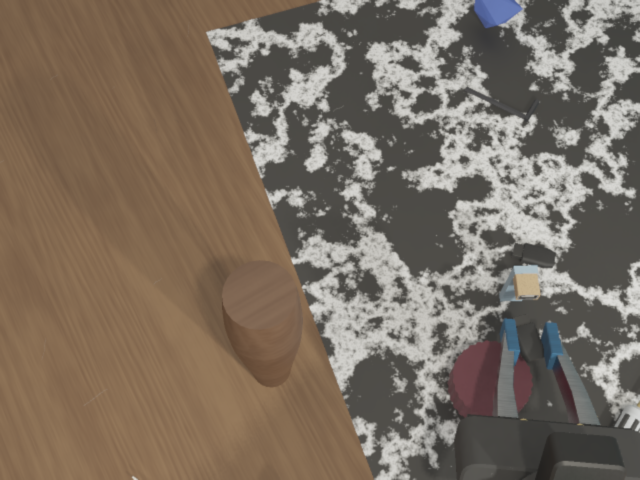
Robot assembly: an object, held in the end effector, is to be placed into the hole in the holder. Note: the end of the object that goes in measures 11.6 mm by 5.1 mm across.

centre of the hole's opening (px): (528, 297)
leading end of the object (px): (519, 316)
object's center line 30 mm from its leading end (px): (534, 356)
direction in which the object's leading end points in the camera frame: [-0.27, -0.90, 0.33]
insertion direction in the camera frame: [-0.02, -0.90, 0.44]
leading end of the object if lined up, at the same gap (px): (530, 314)
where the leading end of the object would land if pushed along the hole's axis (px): (516, 299)

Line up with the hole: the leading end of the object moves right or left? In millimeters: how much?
right, 7.9 mm

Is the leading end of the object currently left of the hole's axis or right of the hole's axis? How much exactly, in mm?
left, 7.9 mm

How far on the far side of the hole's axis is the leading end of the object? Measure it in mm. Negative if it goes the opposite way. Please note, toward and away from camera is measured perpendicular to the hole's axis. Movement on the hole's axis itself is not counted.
1.6

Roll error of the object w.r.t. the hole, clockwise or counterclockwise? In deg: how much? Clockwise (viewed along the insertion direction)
Unclear from this view: probably between 25° clockwise and 3° counterclockwise. A closer look or another angle would help.

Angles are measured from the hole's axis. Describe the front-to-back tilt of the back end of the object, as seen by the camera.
Leaning away from the camera

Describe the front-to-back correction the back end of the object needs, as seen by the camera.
Leaning toward the camera

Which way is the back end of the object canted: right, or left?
It's canted right.

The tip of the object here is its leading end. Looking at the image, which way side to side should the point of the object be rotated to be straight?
Right
